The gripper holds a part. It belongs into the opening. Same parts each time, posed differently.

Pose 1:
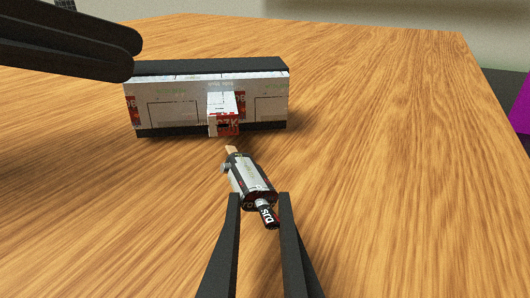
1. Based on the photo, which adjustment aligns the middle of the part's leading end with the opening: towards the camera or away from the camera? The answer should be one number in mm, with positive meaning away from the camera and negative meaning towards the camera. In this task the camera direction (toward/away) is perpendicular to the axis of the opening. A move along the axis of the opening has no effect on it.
-0.1
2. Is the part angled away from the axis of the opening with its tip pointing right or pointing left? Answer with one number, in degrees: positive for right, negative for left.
-13
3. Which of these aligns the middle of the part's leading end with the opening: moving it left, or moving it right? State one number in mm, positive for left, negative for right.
2.7
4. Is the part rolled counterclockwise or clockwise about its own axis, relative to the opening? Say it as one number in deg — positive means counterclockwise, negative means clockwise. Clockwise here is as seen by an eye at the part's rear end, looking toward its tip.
-20
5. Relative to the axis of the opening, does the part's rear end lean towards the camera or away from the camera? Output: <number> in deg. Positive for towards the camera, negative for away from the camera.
-4

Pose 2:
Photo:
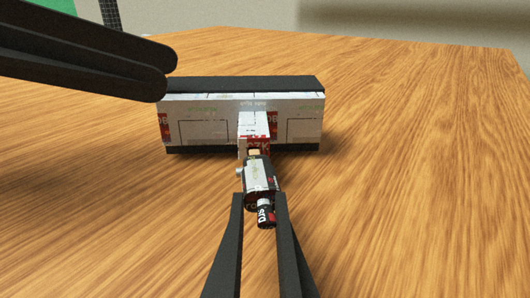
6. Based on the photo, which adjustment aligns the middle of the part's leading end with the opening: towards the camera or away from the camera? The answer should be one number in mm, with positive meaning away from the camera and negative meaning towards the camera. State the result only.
3.7
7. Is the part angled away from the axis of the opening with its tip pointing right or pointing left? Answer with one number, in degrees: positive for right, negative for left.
-4
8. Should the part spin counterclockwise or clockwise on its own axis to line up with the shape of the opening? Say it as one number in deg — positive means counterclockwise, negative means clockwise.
0
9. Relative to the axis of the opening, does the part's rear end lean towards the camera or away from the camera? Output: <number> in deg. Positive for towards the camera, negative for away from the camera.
0
